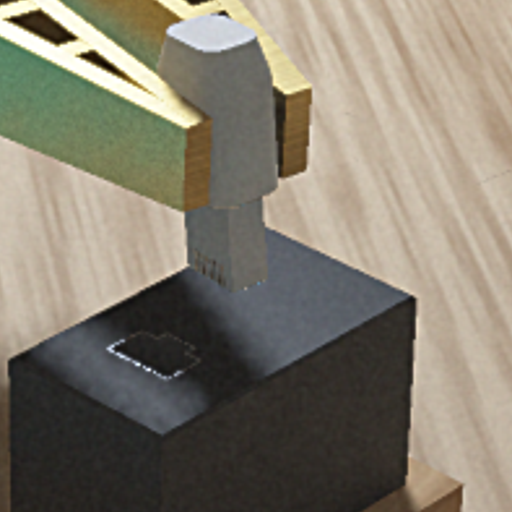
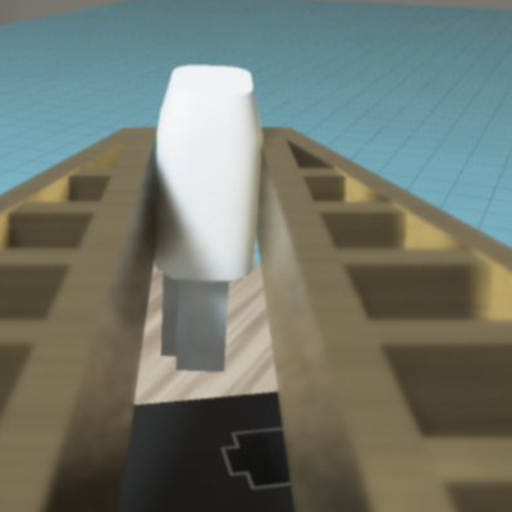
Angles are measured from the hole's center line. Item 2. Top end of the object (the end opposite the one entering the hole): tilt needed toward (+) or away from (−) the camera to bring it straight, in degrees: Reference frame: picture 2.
-5°
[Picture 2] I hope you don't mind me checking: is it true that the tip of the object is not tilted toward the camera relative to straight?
Yes
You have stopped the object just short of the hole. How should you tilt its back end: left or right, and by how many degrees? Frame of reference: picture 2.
Left, 2°
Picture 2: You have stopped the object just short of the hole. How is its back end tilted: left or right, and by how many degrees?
Right, 2°
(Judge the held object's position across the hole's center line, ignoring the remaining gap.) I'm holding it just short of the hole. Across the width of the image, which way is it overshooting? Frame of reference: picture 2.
To the left.
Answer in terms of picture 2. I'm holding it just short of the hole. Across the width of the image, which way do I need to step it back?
To the right.
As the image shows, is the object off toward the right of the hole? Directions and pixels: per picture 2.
No
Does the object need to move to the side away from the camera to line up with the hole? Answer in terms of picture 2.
No
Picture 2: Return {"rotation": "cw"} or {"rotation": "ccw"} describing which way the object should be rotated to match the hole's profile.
{"rotation": "ccw"}
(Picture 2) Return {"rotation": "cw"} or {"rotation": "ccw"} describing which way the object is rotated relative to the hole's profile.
{"rotation": "cw"}
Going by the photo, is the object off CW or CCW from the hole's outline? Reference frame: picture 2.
It's off 10° CW.
